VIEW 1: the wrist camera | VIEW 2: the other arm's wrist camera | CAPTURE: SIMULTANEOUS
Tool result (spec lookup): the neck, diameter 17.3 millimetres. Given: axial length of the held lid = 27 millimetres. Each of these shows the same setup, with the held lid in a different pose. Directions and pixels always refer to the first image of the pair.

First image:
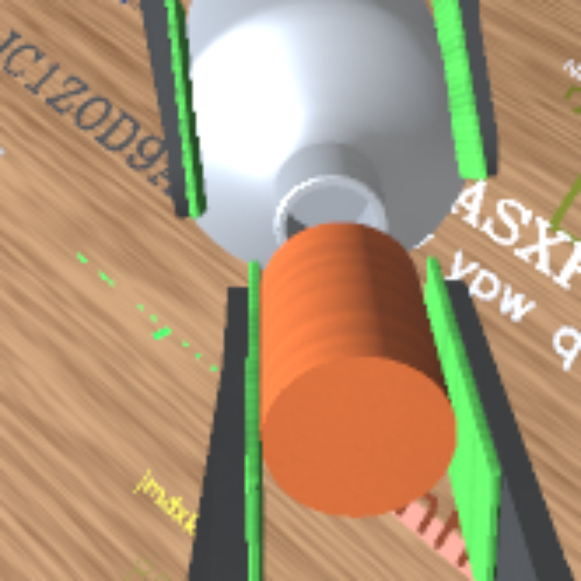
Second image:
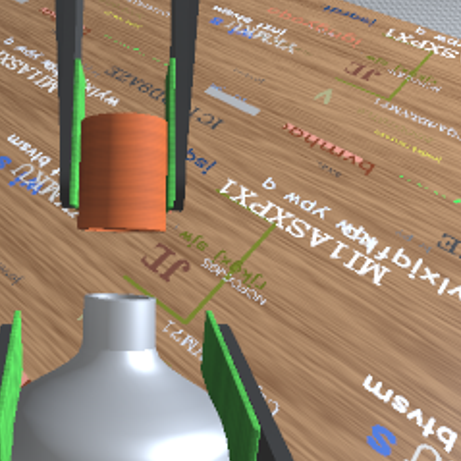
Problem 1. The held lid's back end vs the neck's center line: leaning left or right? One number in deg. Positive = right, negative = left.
0.0

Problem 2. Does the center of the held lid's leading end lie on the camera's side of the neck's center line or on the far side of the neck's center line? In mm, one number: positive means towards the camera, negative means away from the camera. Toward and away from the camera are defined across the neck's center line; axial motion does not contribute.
0.0

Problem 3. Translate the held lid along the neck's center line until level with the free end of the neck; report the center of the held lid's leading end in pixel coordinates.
(331, 227)

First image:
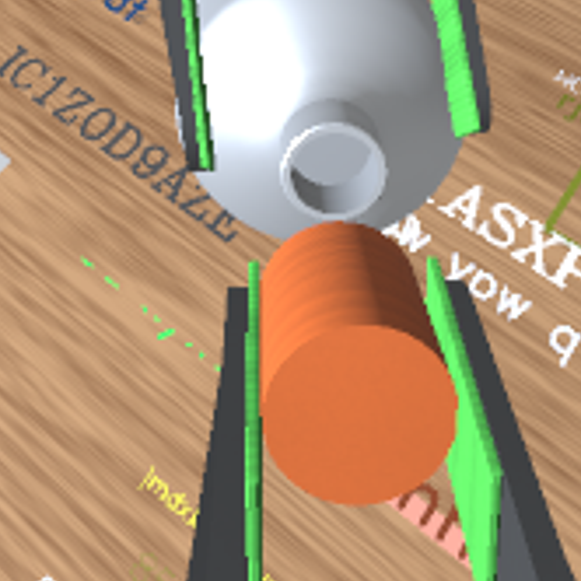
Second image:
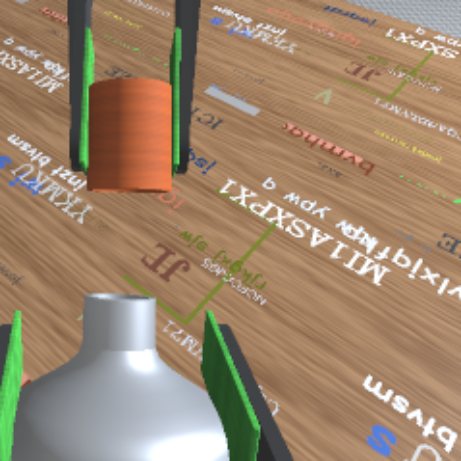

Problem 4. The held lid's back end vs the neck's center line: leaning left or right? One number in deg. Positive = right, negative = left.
1.0

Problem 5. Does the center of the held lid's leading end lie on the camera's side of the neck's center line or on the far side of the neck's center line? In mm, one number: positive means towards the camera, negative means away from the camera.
-5.2

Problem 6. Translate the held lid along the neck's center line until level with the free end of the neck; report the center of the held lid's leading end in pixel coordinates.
(325, 205)

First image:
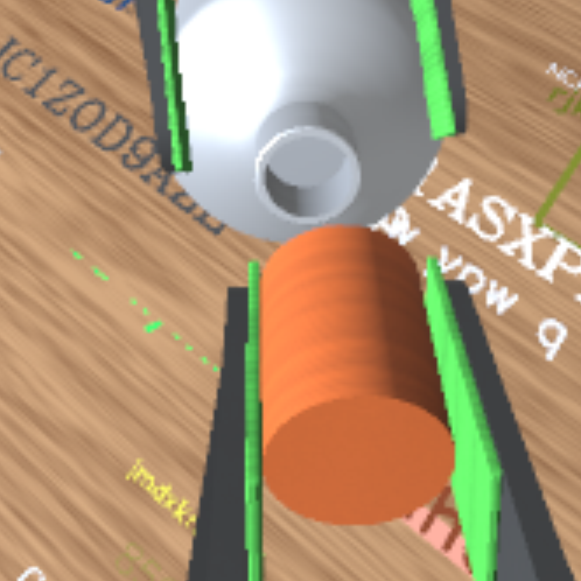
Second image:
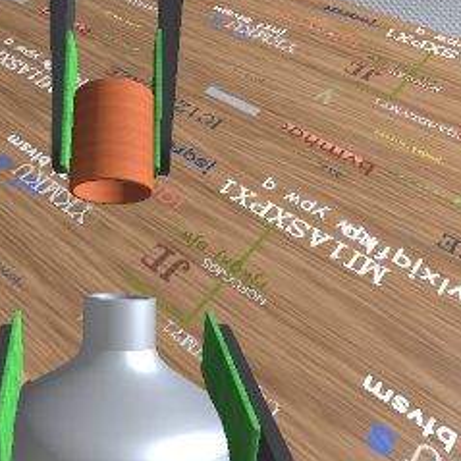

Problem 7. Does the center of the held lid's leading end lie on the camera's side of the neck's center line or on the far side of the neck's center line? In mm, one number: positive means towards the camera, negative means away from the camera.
-3.7

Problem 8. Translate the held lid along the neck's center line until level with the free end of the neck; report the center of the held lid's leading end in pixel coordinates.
(327, 196)
